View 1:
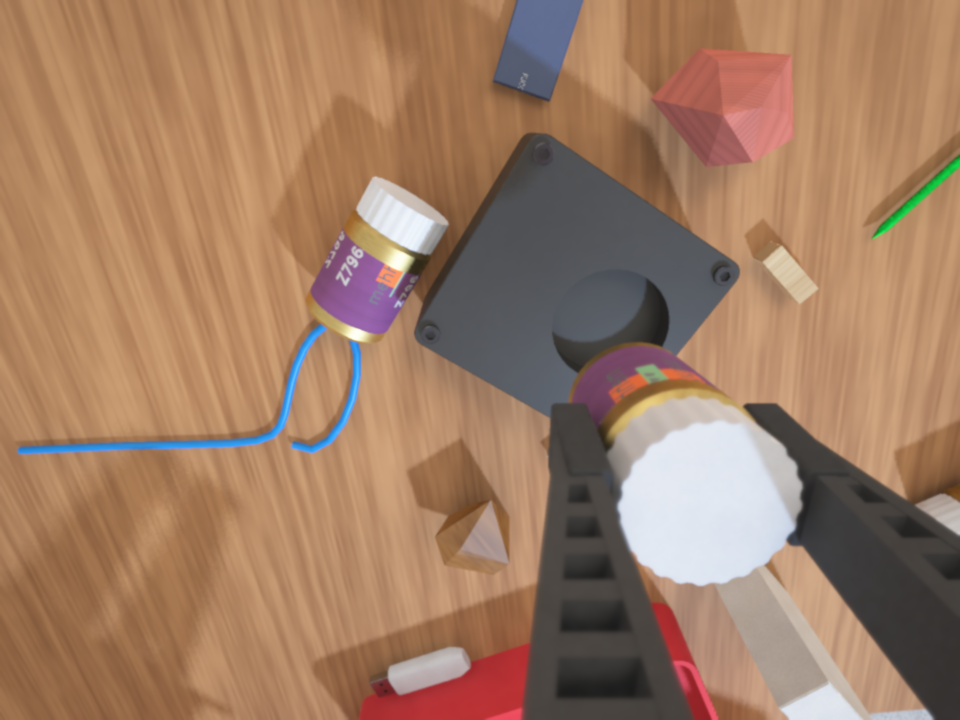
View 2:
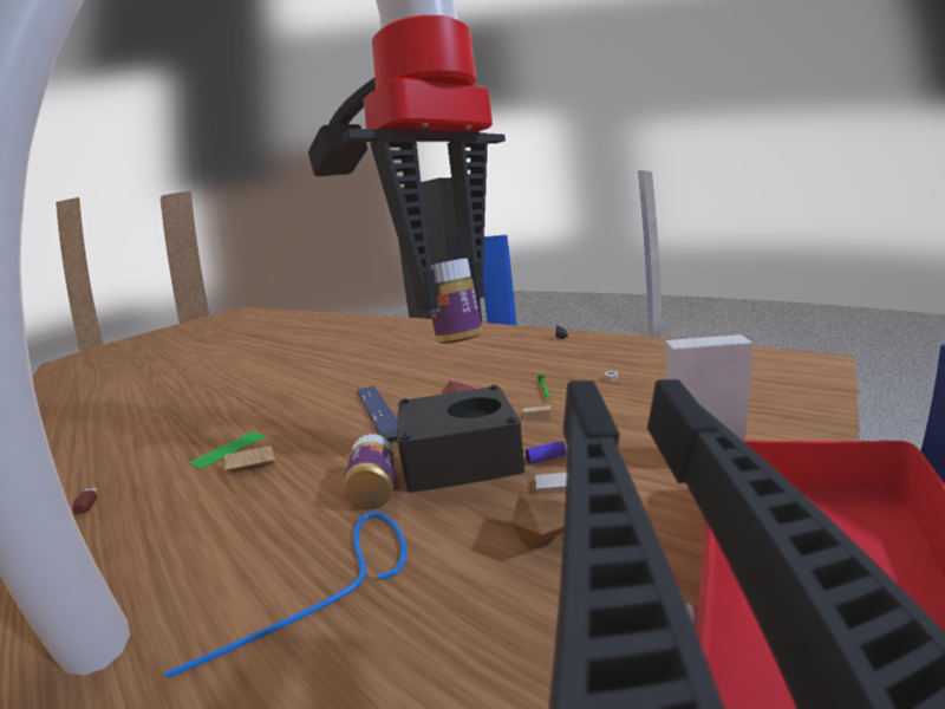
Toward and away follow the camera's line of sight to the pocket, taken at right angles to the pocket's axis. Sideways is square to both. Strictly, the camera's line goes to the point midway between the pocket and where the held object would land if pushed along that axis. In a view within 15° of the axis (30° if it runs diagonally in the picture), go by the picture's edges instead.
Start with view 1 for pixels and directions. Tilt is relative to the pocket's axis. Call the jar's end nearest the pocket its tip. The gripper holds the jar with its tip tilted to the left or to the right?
The tip is tilted to the left.
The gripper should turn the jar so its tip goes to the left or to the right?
So the tip goes to the right.
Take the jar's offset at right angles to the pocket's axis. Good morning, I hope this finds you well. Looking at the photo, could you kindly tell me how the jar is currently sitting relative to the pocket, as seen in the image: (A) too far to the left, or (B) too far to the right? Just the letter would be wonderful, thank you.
A
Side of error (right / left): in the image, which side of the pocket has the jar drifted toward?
Left
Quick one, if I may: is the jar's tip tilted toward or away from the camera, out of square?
Away
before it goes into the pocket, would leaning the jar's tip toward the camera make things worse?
no
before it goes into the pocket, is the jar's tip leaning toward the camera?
no
